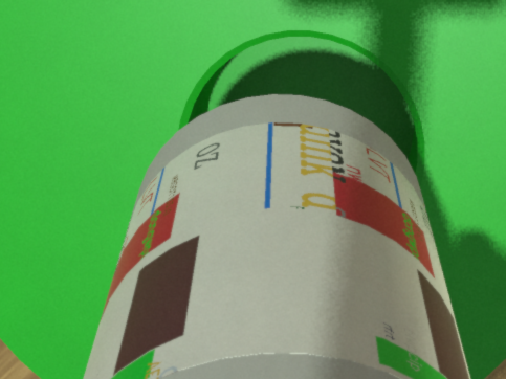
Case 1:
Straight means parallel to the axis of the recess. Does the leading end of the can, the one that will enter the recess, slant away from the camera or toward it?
toward
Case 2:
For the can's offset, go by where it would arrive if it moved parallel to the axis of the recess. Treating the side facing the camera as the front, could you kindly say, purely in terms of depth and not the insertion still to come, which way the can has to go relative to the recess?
Toward the front
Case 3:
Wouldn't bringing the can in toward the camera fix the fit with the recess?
Yes
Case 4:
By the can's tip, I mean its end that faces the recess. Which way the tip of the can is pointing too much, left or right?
It points too much to the left.
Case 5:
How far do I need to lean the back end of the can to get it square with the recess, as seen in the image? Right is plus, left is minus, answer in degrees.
-9.0°
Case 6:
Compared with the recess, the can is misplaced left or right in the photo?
Right
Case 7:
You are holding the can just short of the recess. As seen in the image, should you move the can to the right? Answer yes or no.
No
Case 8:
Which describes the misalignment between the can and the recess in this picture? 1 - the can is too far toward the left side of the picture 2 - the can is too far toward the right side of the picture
2
